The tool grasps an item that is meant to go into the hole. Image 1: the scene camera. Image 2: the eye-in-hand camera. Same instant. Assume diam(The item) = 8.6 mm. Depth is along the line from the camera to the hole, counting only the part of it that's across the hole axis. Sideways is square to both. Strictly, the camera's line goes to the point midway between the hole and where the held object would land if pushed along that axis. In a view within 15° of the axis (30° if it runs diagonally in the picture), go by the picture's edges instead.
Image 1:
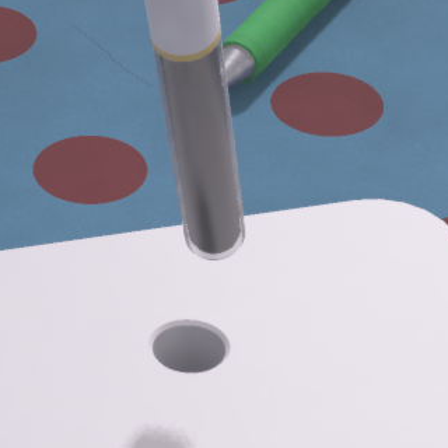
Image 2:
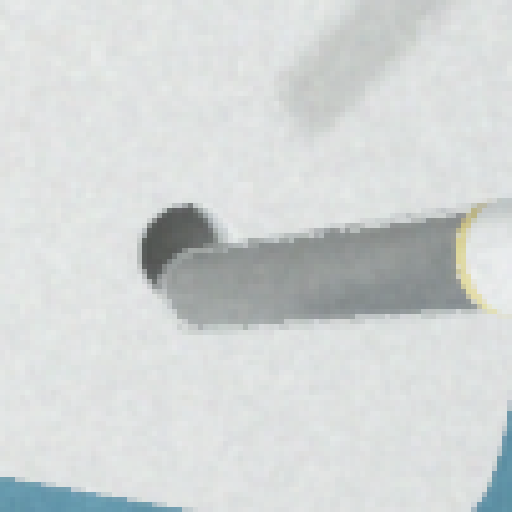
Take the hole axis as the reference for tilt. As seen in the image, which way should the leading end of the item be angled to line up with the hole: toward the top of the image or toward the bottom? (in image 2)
top
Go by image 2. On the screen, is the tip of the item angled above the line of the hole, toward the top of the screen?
No
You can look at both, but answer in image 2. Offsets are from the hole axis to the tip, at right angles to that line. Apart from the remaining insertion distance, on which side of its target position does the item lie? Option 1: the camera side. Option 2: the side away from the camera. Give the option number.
1
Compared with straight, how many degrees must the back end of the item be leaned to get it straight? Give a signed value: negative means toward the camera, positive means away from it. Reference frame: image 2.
-8°
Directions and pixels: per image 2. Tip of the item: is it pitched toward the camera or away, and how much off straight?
Toward, 8°
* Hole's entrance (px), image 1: (189, 345)
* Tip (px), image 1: (215, 237)
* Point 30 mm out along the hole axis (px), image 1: (200, 184)
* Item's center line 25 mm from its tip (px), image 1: (200, 134)
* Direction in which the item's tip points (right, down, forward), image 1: [0.23, 0.50, 0.83]
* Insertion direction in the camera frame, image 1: [0.06, 0.74, 0.67]
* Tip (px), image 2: (192, 292)
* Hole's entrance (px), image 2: (188, 251)
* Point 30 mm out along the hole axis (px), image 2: (267, 293)
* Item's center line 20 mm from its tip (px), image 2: (303, 279)
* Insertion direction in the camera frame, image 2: [-0.28, 0.03, 0.96]
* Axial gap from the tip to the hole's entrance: 17.8 mm
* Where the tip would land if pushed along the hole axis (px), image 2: (152, 267)
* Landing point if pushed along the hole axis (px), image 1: (208, 331)
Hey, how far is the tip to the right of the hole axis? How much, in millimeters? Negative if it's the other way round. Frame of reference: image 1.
2.6
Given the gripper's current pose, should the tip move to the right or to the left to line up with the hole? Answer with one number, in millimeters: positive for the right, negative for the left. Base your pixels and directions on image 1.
-2.6
